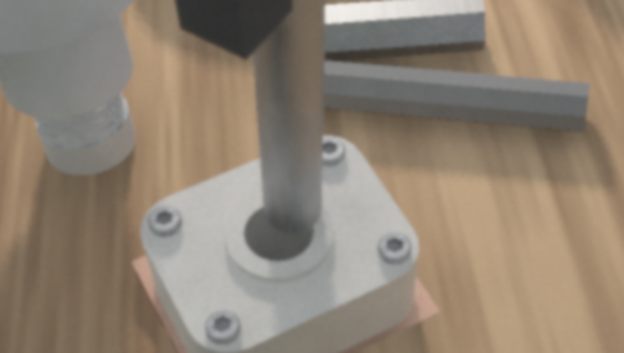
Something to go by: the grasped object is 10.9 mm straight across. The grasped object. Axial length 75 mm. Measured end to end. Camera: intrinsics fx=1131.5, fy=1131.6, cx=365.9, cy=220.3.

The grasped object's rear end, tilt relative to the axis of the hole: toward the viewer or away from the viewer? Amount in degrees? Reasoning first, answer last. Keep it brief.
If it were straight, the grasped object would be seen about 35° from end-on
It's seen about 29° from end-on
Its rear end leans 35 - 29 = 6° toward the viewer, so its leading end points away from the viewer
=> Toward, 6°
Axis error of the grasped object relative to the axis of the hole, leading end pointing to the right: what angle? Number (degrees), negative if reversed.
-1
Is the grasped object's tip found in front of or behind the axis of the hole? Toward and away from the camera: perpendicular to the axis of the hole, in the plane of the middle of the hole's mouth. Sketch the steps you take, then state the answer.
Leading end at (292, 208), hole at (278, 231)
Gap along the axis ≈ 0.7 mm
Pushed straight in, it lands at (292, 210)
Its miss has a component of 20.3 px away from the viewer
Scale that way ≈ 4.41 px/mm
Offset = 20.3 / 4.41 = 4.6 mm
=> Behind
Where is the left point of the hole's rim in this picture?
(243, 234)
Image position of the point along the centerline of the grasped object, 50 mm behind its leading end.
(288, 43)
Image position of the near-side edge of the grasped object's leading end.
(294, 233)
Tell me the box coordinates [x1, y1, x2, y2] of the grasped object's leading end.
[263, 183, 321, 233]
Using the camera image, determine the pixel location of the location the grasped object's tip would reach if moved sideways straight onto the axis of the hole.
(278, 229)
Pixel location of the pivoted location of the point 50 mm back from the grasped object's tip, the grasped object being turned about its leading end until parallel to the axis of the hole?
(278, 18)
